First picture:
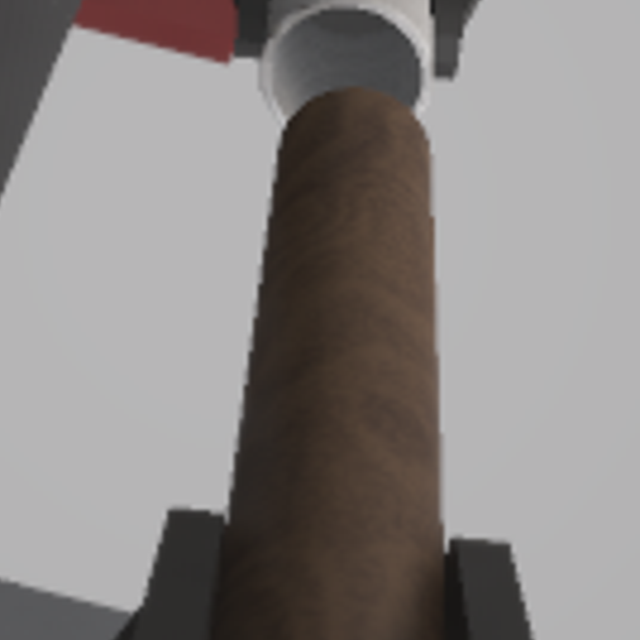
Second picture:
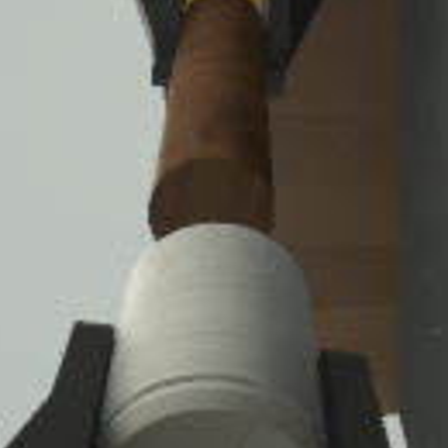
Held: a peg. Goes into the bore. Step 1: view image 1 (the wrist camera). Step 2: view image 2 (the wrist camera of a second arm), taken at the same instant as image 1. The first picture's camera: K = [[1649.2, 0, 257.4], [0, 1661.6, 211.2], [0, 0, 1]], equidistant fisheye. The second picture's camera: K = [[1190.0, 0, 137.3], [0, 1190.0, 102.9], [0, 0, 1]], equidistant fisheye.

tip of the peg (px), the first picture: (354, 157)
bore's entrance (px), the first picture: (346, 77)
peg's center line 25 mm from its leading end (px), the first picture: (348, 278)
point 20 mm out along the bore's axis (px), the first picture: (340, 157)
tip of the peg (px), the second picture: (211, 215)
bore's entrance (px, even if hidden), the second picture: (217, 307)
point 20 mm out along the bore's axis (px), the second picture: (219, 237)
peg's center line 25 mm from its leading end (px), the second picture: (215, 147)
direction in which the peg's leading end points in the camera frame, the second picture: [-0.08, 0.32, -0.94]
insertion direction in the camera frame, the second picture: [-0.08, 0.29, -0.95]
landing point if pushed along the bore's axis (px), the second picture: (206, 291)
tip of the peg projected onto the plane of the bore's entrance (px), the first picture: (358, 65)
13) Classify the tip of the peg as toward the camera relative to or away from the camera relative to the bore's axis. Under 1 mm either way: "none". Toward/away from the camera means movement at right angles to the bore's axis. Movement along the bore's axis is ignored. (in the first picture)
toward
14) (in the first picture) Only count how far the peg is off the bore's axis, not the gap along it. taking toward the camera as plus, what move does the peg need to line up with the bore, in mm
-2 mm
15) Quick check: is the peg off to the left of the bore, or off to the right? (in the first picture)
It's off to the right.
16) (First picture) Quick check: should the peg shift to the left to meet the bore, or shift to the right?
It should shift to the left.
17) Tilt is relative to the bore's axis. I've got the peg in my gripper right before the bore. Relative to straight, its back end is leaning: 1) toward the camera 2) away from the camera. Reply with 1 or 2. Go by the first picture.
1
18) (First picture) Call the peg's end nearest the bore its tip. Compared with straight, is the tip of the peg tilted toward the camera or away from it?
The tip is tilted 2° away from the camera.
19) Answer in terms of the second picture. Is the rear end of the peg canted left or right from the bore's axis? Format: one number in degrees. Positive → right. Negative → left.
0
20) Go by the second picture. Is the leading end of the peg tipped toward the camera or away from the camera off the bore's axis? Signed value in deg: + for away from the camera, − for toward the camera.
2
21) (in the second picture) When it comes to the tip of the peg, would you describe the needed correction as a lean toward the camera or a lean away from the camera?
Toward
